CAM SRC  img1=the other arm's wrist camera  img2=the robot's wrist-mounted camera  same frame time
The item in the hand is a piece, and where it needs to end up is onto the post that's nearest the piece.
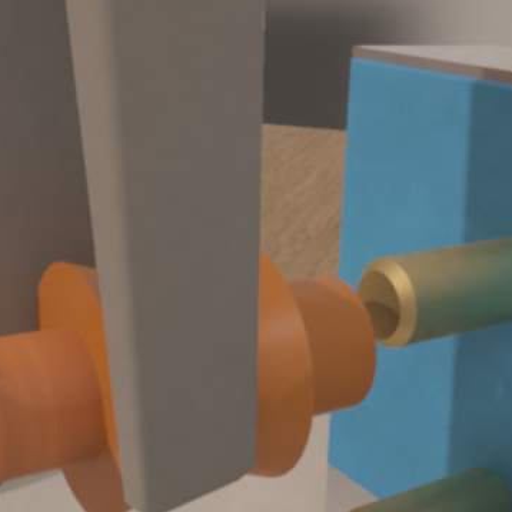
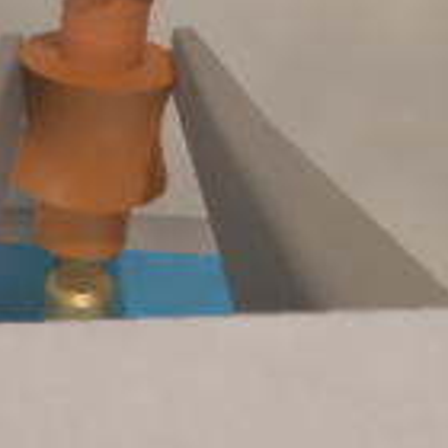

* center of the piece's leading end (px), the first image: (337, 342)
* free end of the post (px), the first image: (377, 305)
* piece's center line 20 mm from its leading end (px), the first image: (225, 364)
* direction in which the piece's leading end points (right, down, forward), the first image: [0.83, -0.16, 0.53]
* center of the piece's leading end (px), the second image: (80, 233)
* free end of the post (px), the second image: (79, 277)
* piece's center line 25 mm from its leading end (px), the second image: (92, 131)
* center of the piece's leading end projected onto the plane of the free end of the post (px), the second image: (78, 264)
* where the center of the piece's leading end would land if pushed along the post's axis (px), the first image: (376, 333)

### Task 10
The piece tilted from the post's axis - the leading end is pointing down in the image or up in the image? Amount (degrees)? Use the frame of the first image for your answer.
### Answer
1° down

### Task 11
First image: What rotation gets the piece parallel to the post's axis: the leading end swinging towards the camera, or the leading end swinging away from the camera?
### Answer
away

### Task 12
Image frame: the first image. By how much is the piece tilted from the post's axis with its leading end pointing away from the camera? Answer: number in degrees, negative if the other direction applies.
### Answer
-2

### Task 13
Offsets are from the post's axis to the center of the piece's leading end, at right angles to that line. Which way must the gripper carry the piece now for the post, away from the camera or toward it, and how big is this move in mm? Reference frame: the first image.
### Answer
Toward the camera, 1.8 mm.

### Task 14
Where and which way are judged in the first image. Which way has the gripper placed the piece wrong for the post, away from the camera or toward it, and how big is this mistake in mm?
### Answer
Away from the camera, 1.8 mm.
